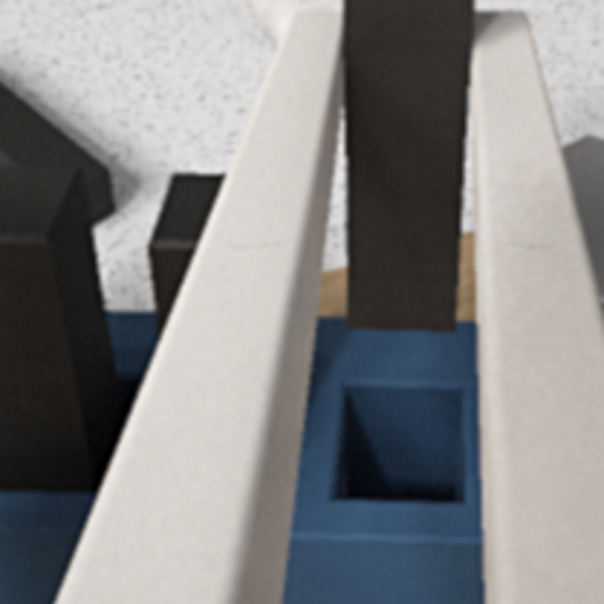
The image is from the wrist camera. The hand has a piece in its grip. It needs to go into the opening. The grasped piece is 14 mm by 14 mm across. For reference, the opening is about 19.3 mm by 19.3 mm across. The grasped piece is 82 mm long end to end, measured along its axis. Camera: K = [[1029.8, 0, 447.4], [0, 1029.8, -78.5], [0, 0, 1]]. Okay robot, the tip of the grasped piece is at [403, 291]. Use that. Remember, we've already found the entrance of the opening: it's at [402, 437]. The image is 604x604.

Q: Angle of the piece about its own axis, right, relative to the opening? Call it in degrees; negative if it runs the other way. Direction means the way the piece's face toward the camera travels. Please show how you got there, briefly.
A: Across its leading end, its midline runs from [356, 290] to [450, 292]
Matched to the opening, that would run from [356, 290] to [450, 292]
So it's rolled about 0°
Final answer: 0
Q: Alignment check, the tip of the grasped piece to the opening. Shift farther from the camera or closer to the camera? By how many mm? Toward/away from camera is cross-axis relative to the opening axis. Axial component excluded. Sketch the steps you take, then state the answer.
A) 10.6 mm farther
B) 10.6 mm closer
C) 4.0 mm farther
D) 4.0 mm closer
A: Leading end at [403, 291], opening at [402, 437]
Gap along the axis ≈ 36.2 mm
Pushed straight in, it lands at [398, 461]
Its miss has a component of 24.1 px closer to the camera
Scale that way ≈ 6.03 px/mm
Offset = 24.1 / 6.03 = 4.0 mm
Final answer: C
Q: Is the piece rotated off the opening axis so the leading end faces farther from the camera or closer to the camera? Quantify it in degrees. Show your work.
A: If it were straight, the piece would be seen about 42° from end-on
It's seen about 42° from end-on
Its tail end leans 42 - 42 = 0°
Final answer: 0°
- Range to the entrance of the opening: 17.9 cm
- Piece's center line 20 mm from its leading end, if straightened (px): [407, 178]
